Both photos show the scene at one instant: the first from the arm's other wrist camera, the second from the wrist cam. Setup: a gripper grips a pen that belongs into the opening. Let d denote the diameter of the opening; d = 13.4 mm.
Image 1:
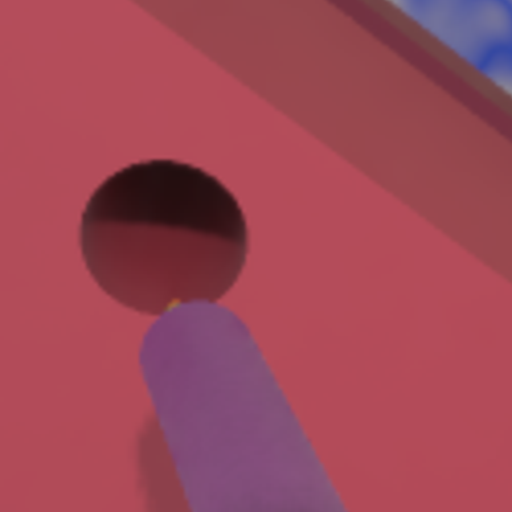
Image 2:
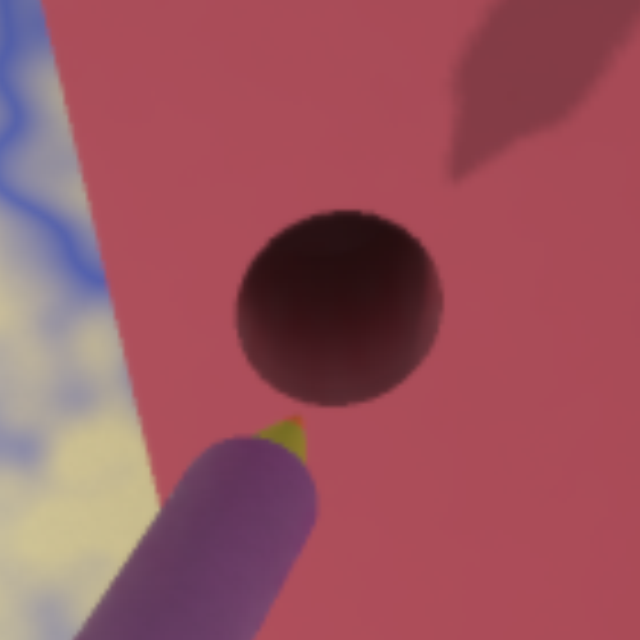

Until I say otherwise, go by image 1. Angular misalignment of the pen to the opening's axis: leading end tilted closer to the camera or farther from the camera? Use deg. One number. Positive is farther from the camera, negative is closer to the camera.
9
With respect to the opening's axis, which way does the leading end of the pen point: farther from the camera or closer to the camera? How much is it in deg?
9° farther
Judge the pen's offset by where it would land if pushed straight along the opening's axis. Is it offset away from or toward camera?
Toward
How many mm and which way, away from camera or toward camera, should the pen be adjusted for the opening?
3 mm away from the camera.
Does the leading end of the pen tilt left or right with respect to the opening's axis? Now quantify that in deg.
8° left
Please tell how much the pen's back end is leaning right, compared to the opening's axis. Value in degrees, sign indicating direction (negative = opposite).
8
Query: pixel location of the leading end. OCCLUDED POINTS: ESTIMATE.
[175, 306]
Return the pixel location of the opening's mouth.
[164, 239]
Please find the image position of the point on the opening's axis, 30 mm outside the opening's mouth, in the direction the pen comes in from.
[138, 382]
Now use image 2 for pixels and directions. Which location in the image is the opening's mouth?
[338, 310]
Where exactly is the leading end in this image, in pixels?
[297, 420]
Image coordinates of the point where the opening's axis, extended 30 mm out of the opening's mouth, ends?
[355, 464]
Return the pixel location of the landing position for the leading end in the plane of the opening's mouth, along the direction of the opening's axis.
[291, 317]
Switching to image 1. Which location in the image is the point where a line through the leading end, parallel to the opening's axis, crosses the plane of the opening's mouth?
[189, 212]
